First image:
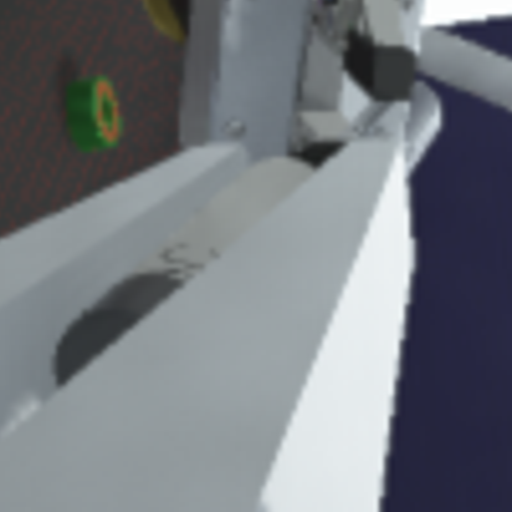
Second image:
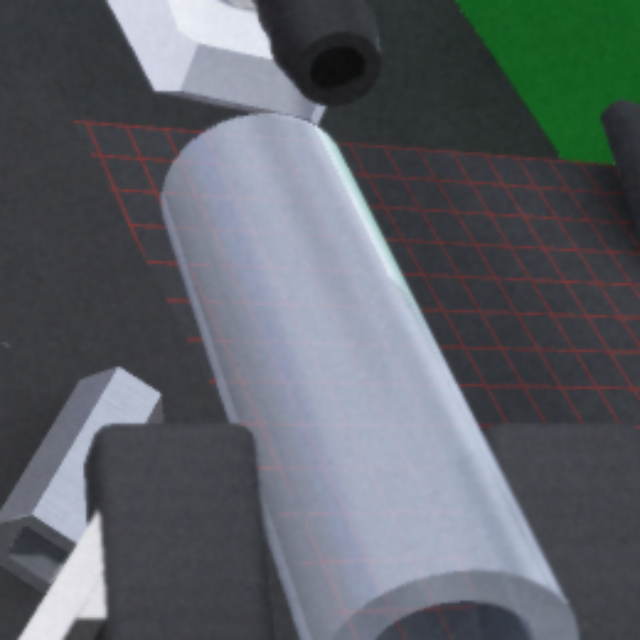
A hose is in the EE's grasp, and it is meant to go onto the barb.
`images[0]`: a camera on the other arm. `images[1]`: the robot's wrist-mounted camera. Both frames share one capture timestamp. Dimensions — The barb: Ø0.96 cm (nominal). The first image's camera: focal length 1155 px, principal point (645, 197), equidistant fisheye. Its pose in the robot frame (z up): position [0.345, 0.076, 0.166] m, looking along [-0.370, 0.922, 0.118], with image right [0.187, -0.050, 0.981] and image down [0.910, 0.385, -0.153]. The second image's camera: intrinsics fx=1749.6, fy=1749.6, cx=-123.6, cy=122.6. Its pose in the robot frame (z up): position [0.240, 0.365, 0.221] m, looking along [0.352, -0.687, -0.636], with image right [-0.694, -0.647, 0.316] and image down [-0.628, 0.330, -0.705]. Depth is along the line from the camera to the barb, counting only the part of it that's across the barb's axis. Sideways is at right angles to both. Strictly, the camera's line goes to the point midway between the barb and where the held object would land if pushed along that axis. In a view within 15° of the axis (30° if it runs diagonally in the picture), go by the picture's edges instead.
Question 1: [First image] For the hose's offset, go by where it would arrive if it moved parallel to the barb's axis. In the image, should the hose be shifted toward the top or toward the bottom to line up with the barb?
Toward the top

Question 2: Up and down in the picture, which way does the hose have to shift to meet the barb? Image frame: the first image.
Up

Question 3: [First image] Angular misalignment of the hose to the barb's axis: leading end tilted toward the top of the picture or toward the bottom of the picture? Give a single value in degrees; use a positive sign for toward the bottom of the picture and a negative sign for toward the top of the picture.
3

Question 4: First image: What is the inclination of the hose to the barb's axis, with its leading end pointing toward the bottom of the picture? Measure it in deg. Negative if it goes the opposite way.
3

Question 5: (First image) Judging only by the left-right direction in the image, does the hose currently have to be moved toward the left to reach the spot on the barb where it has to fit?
No

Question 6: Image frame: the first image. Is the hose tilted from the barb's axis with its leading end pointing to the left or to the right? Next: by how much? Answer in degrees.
1° left

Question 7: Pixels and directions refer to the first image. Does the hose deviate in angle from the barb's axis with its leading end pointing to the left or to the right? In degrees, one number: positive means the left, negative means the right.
1

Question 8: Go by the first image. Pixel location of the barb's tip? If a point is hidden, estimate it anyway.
(334, 162)

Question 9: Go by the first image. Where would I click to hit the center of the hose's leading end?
(347, 190)

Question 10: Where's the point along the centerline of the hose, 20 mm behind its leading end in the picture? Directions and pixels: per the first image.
(375, 153)

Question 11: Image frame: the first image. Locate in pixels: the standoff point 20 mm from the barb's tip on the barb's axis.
(365, 129)

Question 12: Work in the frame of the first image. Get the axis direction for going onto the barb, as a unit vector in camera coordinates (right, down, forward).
[-0.01, 0.31, -0.95]

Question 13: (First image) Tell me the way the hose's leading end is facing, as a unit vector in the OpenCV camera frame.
[-0.02, 0.35, -0.94]

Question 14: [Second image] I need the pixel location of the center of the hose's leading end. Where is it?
(252, 190)

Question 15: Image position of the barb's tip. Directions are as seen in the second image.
(337, 69)

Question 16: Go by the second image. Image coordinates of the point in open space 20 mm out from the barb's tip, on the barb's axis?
(395, 199)

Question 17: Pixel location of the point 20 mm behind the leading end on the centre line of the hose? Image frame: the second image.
(319, 352)

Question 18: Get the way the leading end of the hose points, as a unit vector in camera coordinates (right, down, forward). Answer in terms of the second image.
[-0.05, -0.53, 0.85]

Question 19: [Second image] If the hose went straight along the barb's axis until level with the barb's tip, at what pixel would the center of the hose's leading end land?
(216, 79)

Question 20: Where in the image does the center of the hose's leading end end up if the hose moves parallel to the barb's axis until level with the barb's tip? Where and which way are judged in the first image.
(320, 223)
